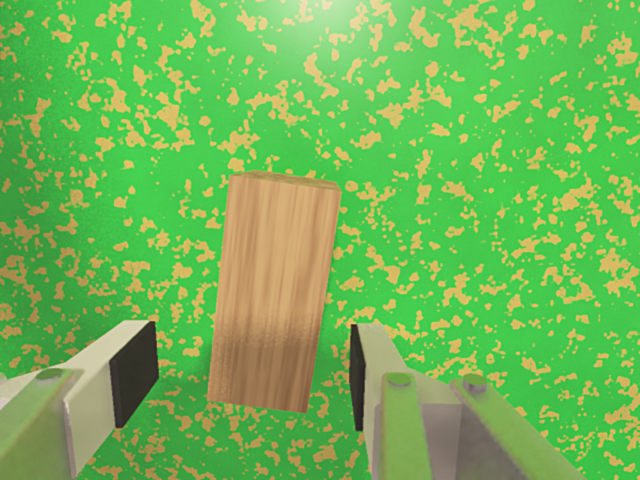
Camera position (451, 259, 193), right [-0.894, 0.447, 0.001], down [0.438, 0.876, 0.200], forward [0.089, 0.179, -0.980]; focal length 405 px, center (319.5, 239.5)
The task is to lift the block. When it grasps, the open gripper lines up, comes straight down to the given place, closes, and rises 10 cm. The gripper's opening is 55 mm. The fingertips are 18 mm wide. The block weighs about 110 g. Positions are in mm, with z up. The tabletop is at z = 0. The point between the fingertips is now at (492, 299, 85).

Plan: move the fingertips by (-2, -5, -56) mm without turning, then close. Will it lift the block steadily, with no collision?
Yes.
